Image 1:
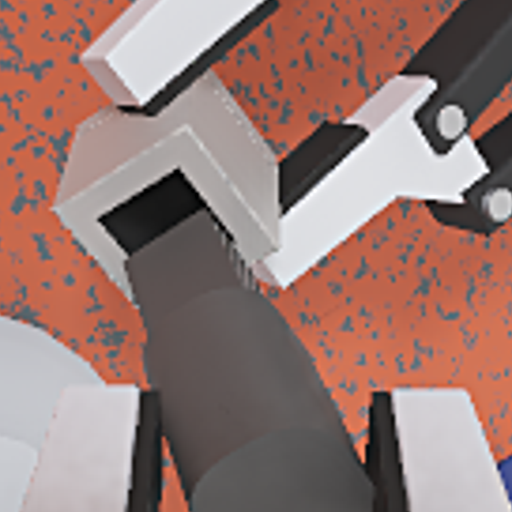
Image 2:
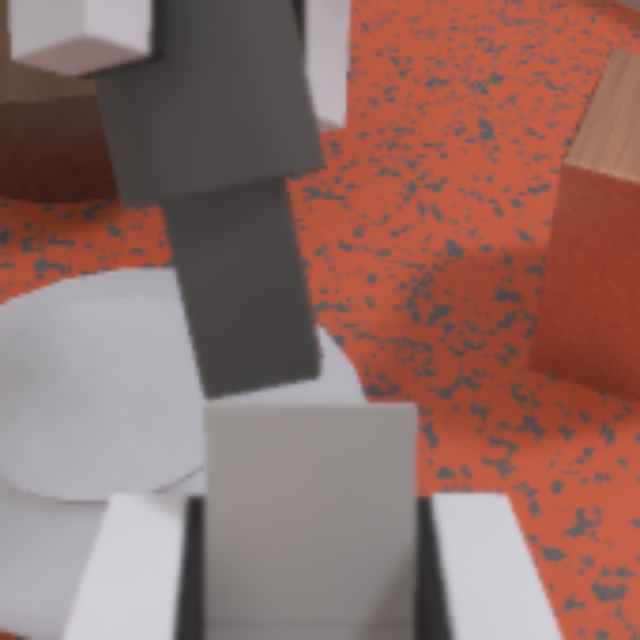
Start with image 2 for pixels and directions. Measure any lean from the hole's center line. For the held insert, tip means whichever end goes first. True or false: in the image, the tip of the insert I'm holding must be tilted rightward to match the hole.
False
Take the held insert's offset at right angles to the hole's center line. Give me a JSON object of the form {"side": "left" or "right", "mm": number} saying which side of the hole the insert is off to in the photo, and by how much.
{"side": "left", "mm": 4.2}
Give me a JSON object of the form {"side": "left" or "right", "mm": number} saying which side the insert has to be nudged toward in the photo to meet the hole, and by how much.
{"side": "right", "mm": 4.2}
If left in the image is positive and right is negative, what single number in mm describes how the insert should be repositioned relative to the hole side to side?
-4.2 mm
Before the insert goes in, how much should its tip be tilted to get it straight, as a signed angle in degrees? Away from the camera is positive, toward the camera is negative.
-11°
